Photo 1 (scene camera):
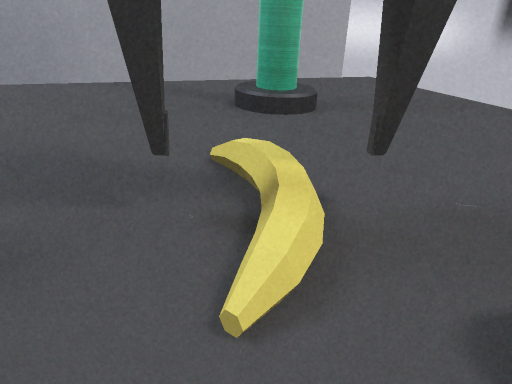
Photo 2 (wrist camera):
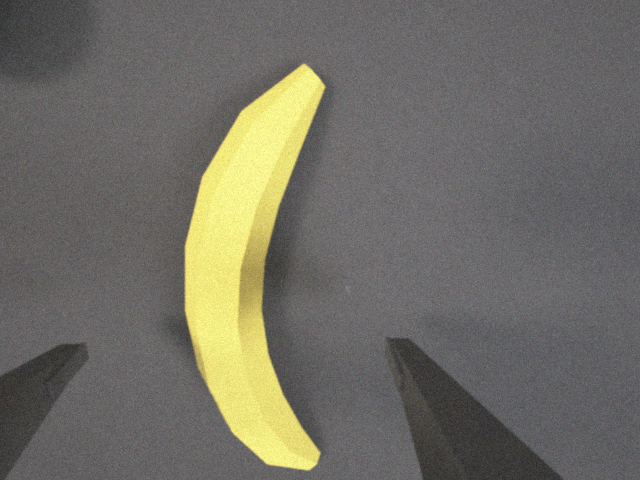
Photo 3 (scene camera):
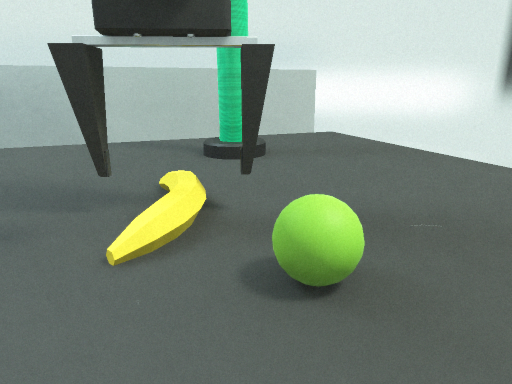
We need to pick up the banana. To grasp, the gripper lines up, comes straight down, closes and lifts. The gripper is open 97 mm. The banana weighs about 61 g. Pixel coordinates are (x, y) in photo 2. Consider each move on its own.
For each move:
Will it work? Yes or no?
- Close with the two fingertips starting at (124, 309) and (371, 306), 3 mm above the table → Yes
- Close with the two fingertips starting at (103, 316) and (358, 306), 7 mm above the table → Yes
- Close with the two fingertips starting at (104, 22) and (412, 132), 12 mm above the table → No
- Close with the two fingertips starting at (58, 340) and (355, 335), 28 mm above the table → No
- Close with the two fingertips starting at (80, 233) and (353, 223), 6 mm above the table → Yes
